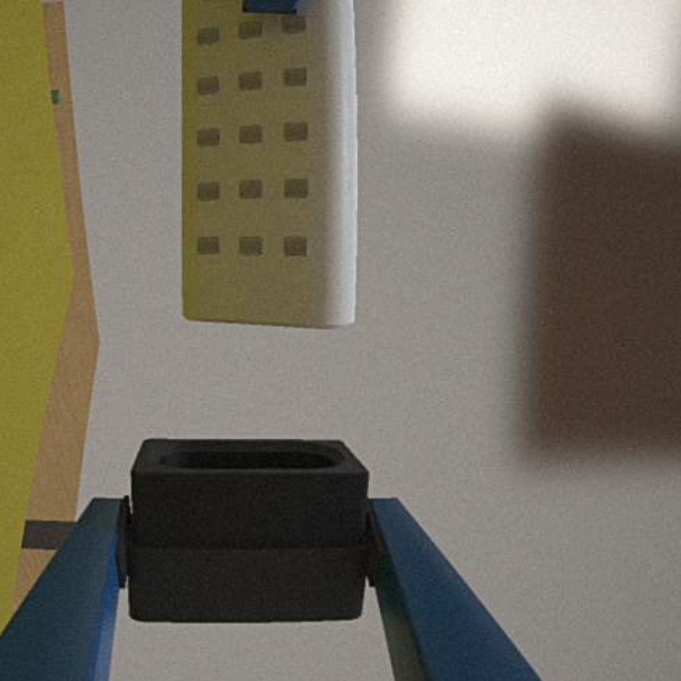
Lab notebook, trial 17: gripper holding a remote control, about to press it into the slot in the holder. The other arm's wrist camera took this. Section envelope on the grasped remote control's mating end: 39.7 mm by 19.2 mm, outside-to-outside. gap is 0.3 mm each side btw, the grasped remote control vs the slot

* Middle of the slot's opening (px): (247, 454)
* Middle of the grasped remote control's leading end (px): (266, 320)
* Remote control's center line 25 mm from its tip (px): (267, 211)
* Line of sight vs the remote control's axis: 84°
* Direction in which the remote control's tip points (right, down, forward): [0.00, 0.96, 0.27]
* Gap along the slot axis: 30 mm
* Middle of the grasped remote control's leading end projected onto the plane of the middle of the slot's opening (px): (263, 448)
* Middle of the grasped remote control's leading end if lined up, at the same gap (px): (250, 321)

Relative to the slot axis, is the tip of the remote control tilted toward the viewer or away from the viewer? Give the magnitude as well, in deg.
4° away

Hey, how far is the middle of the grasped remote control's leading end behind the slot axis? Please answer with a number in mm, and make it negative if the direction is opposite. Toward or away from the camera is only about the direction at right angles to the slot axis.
6

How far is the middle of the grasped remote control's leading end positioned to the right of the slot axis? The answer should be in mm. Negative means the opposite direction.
4

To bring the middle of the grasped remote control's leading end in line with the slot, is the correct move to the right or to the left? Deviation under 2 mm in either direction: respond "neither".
Left

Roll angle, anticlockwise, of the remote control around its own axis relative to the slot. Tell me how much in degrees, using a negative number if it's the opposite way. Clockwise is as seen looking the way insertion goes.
-26

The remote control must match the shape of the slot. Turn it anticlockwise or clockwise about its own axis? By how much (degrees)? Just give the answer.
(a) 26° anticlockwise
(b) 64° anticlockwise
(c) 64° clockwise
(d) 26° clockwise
a

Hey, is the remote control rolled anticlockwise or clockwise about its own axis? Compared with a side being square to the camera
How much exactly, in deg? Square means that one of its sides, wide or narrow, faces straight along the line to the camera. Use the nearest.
20° clockwise

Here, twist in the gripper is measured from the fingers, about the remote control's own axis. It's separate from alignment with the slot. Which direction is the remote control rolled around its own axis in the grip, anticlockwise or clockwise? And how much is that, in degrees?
26° clockwise
